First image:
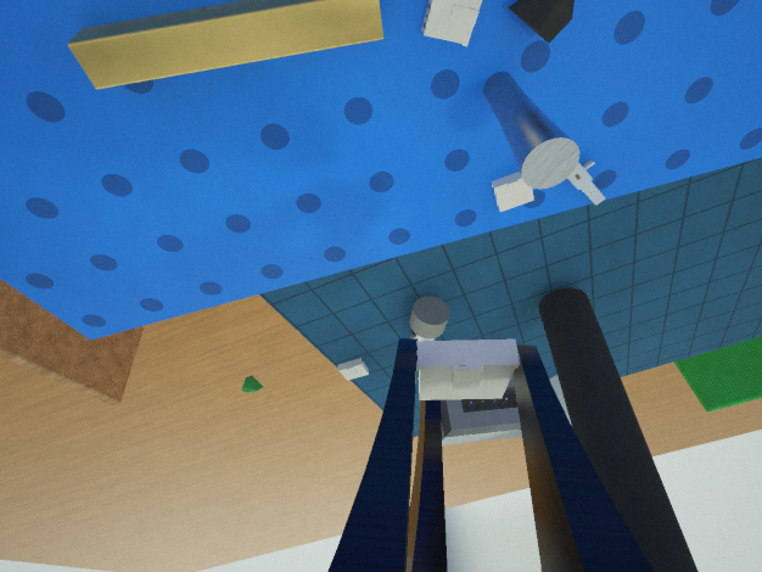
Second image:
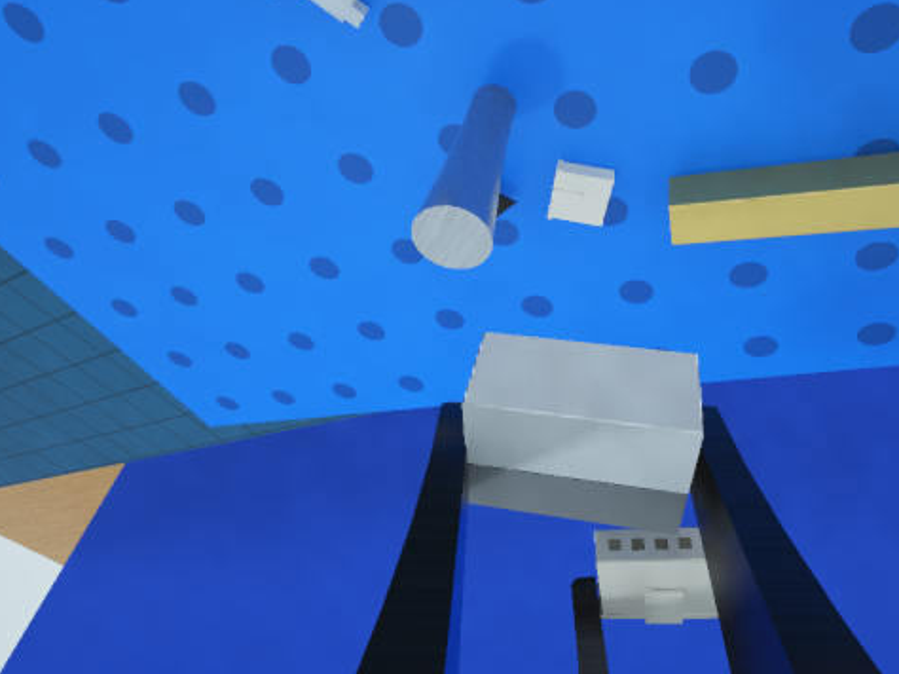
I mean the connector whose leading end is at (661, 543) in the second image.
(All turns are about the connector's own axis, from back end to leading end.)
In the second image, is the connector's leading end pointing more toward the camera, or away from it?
Toward
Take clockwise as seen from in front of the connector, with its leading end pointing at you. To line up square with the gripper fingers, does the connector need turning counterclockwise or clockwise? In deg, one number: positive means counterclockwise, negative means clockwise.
4.8
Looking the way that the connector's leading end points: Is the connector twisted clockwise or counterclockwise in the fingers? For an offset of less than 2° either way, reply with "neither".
Counterclockwise
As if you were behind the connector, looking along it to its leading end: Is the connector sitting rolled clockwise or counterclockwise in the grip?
Counterclockwise
